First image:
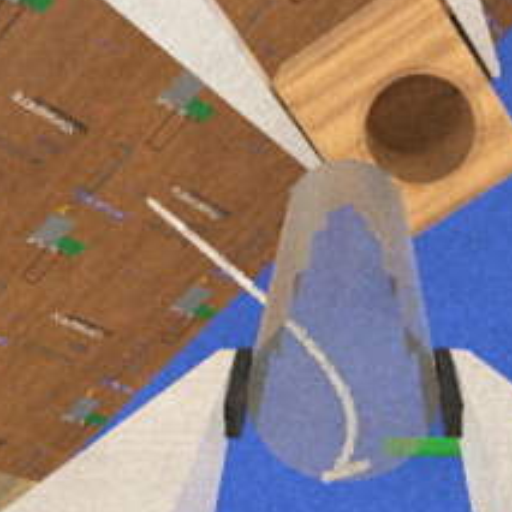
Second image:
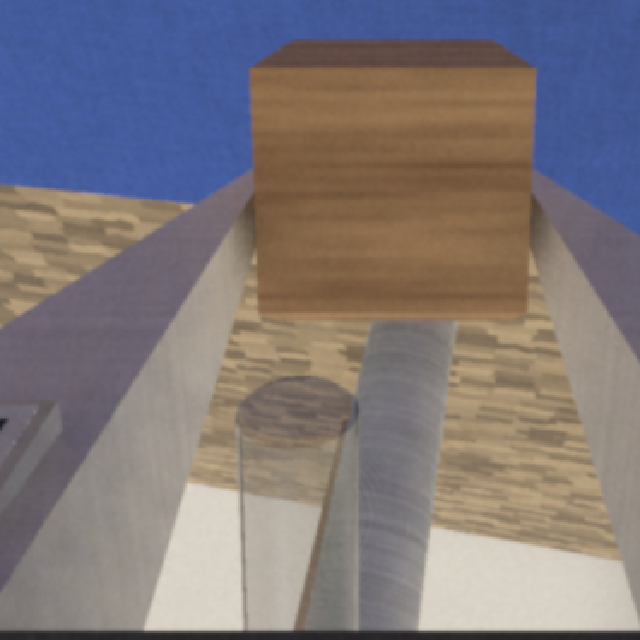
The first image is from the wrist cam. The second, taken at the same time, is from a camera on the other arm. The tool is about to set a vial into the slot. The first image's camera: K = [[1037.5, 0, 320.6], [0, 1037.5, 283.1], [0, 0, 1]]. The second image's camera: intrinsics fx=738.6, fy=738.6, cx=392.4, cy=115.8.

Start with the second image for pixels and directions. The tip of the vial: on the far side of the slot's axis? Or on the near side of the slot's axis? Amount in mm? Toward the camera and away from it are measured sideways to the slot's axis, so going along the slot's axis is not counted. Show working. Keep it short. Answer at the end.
Tip at [297, 405], slot at [402, 260]
Gap along the axis ≈ 28.6 mm
Pushed straight in, it lands at [293, 259]
Its miss has a component of 3.5 px to the far side
Scale that way ≈ 2.13 px/mm
Offset = 3.5 / 2.13 = 1.6 mm
Final answer: Far side, 1.6 mm
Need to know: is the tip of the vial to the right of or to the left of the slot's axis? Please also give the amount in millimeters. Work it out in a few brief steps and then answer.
Tip at [297, 405], slot at [402, 260]
Gap along the axis ≈ 28.6 mm
Pushed straight in, it lands at [293, 259]
Its miss has a component of 108.3 px left
Scale that way ≈ 5.66 px/mm
Offset = 108.3 / 5.66 = 19.1 mm
Final answer: Left, 19.1 mm
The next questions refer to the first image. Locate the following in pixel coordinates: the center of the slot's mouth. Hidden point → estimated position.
[420, 131]
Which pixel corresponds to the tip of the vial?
[346, 215]
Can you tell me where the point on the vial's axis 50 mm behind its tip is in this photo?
[344, 306]
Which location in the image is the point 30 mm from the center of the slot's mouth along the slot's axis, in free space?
[431, 159]
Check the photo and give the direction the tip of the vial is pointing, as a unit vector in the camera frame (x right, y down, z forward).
[0.03, -0.32, 0.95]
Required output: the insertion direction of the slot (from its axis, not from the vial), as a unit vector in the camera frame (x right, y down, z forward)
[0.02, -0.31, 0.95]
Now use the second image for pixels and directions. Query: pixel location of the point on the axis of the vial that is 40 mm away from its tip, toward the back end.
[300, 591]
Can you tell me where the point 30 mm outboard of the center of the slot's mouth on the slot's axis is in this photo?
[401, 414]
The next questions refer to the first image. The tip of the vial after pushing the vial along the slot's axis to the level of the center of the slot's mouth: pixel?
[346, 182]
